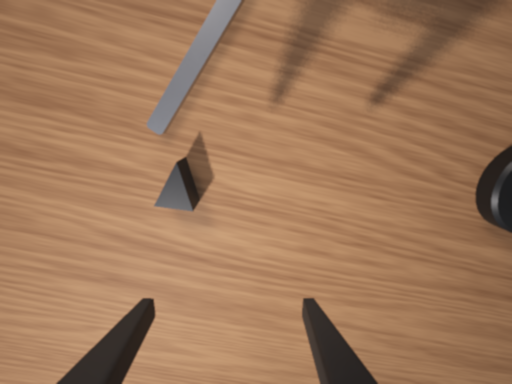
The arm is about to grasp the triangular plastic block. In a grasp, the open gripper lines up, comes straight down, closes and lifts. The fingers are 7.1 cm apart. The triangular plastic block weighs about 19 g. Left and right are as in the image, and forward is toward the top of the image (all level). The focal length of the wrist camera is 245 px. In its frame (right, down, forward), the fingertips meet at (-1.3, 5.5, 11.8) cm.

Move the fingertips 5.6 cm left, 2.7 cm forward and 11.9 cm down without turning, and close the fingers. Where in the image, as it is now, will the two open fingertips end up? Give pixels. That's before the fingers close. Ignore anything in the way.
(138, 187) and (217, 188)

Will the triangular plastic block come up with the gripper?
Yes
